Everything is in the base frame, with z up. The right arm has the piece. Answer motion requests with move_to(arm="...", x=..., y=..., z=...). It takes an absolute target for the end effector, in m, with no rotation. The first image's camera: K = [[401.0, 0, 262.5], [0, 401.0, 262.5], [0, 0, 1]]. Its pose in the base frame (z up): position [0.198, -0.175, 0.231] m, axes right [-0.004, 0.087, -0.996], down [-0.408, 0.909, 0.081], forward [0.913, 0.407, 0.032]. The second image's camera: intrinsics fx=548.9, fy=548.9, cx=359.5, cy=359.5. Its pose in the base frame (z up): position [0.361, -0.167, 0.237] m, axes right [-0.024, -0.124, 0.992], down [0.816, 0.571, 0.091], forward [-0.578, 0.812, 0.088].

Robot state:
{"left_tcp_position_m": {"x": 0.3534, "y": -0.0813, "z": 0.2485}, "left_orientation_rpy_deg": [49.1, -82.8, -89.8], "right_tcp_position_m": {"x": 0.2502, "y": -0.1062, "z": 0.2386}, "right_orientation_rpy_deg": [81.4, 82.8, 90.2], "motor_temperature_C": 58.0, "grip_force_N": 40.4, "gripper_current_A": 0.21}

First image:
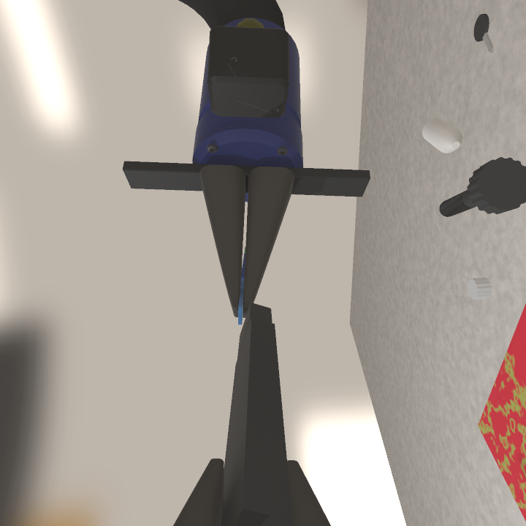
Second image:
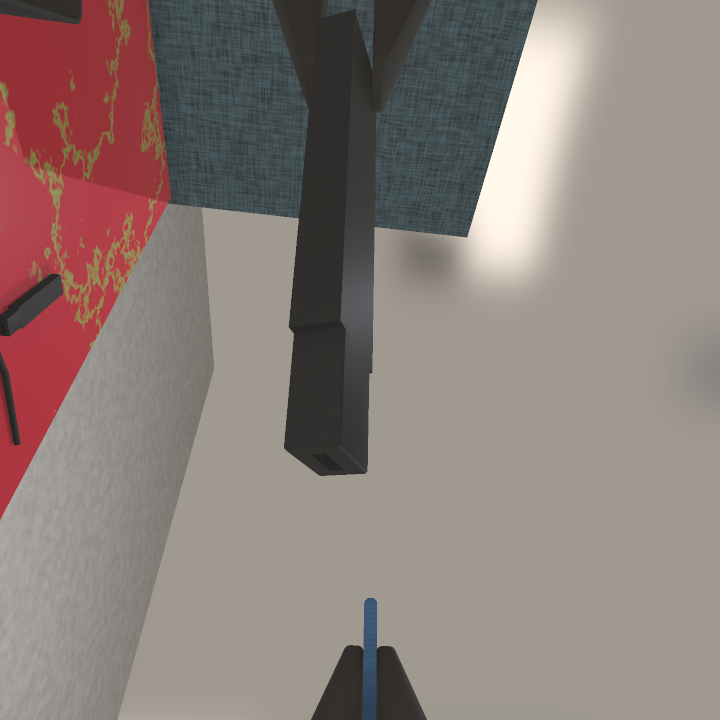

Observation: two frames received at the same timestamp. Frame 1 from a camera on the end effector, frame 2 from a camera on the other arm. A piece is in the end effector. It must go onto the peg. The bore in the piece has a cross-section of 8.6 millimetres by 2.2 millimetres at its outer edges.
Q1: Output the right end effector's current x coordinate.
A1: 0.2502 m
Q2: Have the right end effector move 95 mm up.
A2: move_to(arm="right", x=0.2502, y=-0.1062, z=0.3336)
